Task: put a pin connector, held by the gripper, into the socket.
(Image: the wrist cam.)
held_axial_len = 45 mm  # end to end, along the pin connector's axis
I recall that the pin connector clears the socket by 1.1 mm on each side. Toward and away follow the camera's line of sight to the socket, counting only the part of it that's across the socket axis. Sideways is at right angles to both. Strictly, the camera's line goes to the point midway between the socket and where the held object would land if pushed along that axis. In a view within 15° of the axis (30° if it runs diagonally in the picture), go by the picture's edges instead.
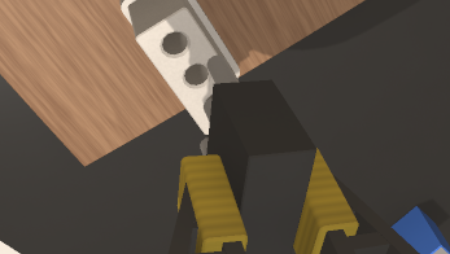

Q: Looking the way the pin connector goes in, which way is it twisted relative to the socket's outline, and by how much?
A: Clockwise, 33°
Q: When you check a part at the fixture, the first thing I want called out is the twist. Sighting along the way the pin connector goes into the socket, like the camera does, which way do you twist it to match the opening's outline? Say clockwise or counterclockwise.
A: counterclockwise
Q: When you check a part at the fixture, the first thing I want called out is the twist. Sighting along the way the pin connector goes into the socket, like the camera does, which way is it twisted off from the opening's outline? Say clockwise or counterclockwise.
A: clockwise
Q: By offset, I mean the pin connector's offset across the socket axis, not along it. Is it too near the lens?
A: Yes
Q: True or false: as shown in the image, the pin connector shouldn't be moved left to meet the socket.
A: False
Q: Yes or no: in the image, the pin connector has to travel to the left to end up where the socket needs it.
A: Yes
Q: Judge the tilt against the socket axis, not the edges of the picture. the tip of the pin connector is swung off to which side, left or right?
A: left
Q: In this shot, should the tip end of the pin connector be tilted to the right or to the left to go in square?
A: It should be tilted to the right.
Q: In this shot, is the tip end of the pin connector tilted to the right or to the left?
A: It's tilted to the left.
